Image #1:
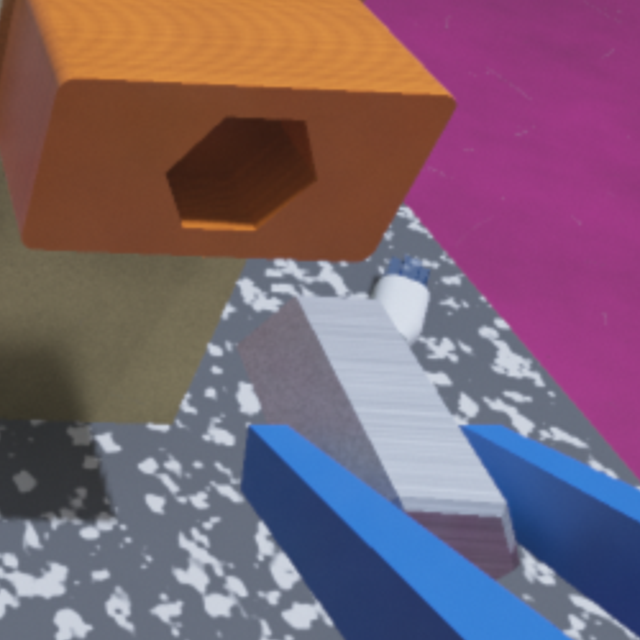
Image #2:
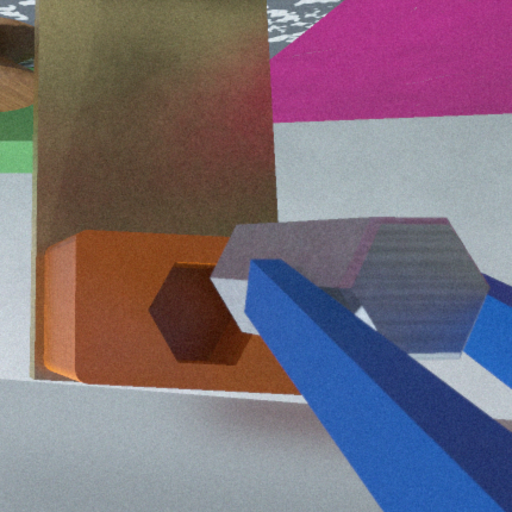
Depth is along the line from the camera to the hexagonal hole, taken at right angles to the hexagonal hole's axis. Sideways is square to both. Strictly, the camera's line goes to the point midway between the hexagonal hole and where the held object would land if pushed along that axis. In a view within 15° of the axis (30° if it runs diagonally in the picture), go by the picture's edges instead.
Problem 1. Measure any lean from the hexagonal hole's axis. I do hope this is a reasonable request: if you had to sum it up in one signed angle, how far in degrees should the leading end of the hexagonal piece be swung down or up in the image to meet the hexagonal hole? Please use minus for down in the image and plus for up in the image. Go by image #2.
-5°

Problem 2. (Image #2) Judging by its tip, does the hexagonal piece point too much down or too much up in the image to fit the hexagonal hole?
up

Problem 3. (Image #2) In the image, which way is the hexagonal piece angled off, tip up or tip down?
Tip up

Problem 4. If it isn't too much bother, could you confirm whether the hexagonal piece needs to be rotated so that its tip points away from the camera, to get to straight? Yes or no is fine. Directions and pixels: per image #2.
Yes

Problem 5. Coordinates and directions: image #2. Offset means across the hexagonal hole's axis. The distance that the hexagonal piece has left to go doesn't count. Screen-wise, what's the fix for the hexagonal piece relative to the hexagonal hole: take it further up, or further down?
Take it further down on the screen.

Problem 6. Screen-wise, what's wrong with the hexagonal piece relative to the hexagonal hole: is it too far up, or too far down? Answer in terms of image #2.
It's too far up on the screen.

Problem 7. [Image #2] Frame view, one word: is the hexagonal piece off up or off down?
up

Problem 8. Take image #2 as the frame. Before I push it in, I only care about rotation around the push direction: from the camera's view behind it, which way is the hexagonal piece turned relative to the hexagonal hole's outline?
Counterclockwise

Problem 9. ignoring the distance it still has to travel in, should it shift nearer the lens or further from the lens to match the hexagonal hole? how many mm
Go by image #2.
further from the lens, 0.9 mm

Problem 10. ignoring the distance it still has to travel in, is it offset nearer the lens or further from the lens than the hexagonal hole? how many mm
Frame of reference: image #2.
nearer the lens, 0.9 mm
